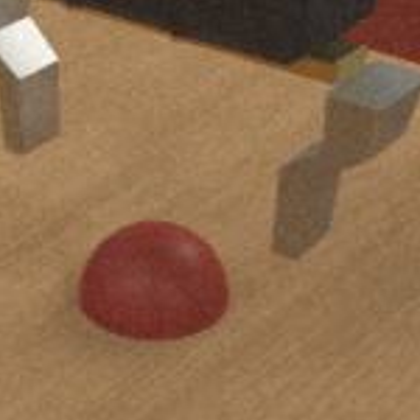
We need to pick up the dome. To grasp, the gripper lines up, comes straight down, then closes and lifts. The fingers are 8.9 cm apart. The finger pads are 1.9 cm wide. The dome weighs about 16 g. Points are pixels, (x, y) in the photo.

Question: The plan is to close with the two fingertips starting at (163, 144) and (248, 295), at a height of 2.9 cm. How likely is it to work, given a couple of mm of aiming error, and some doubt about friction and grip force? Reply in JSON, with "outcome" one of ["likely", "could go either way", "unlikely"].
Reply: {"outcome": "unlikely"}
